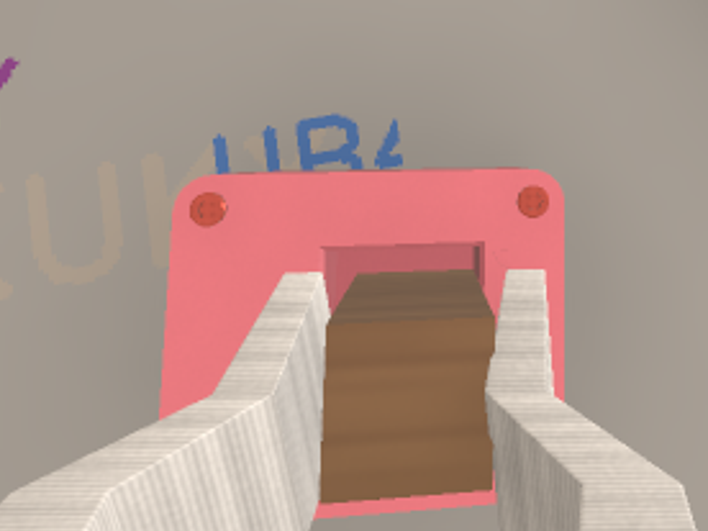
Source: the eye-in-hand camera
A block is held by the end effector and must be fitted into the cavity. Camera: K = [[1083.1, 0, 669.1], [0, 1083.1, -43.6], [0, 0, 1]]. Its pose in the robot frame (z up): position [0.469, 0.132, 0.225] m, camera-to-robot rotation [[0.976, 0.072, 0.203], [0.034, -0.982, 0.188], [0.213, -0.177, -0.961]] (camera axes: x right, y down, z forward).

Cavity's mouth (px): (401, 328)
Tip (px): (414, 330)
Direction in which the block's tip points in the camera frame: [-0.22, 0.18, 0.96]
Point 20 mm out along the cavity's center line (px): (397, 348)
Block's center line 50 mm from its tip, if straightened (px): (408, 398)
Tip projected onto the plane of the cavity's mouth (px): (414, 322)

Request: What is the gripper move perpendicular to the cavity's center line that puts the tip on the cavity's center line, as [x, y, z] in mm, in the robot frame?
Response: [-2.1, -0.9, 0.0]

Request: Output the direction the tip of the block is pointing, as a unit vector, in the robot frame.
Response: [0.00, -0.01, -1.00]

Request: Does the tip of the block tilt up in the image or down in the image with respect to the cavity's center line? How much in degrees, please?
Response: 0 degrees

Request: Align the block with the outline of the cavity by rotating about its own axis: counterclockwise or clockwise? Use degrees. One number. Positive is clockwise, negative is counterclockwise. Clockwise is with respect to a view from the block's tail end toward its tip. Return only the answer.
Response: 0

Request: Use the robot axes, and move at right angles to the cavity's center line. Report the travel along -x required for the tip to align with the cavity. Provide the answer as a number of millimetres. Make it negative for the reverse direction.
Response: 2
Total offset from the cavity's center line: 2 mm
